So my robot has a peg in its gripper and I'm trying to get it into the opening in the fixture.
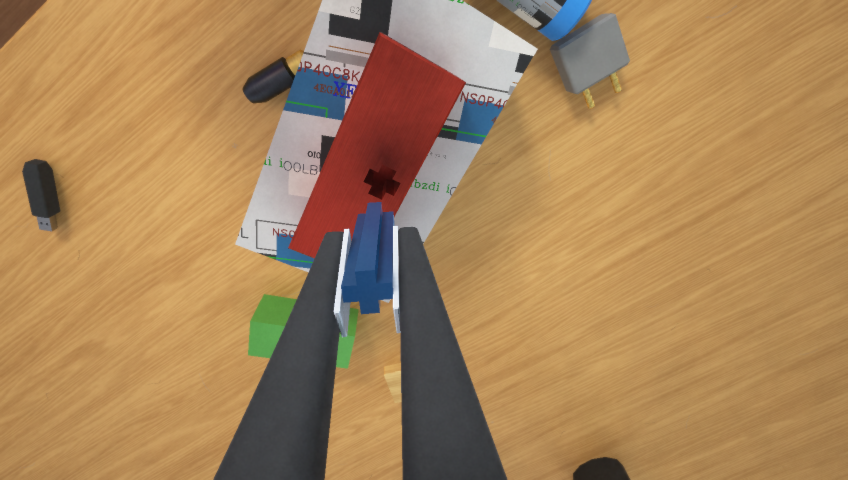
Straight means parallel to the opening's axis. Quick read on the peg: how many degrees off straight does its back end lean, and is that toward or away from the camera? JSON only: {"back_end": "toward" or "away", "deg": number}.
{"back_end": "toward", "deg": 2}
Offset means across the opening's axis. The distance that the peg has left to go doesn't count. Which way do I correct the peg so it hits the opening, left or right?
right
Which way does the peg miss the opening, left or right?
left
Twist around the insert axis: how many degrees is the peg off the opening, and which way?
31°, counterclockwise
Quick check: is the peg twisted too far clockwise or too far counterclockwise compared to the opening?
counterclockwise
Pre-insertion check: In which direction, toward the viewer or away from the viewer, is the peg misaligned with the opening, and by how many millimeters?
Away from the viewer, 3 mm
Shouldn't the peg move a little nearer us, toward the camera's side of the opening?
Yes
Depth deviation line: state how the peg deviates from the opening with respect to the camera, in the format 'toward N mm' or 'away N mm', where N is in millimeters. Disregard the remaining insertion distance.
away 3 mm
